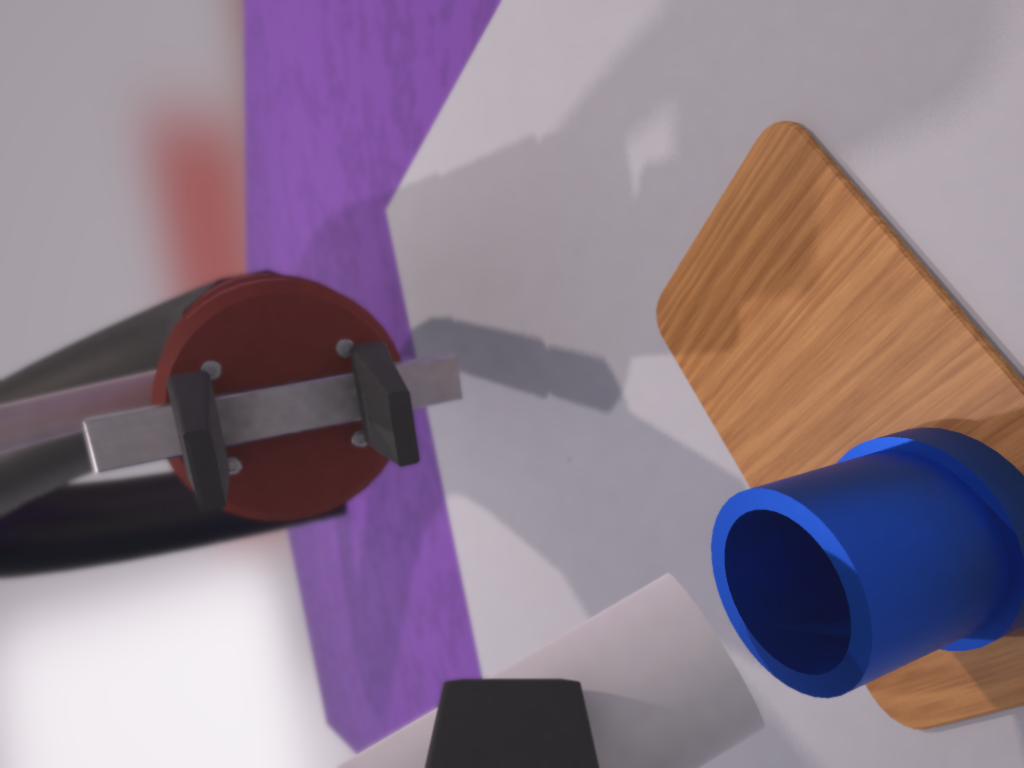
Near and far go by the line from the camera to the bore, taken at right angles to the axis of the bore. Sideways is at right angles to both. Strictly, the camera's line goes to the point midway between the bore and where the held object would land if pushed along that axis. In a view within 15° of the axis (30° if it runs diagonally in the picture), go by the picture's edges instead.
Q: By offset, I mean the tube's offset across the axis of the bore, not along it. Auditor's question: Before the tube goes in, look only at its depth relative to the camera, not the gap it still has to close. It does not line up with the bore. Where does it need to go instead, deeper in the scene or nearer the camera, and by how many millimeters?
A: Nearer the camera, 5.0 mm
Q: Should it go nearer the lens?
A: Yes
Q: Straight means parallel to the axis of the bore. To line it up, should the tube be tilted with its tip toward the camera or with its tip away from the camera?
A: Tilt it 26° with its tip away from the camera.
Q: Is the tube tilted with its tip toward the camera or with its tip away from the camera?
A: It's tilted 26° with its tip toward the camera.
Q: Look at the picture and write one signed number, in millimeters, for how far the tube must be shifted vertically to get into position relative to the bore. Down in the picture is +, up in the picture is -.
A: -3.6 mm
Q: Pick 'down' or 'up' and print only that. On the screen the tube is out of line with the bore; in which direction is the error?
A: down
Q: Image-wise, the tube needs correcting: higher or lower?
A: Higher
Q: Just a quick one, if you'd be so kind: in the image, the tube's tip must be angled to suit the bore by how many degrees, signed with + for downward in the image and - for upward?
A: +9°
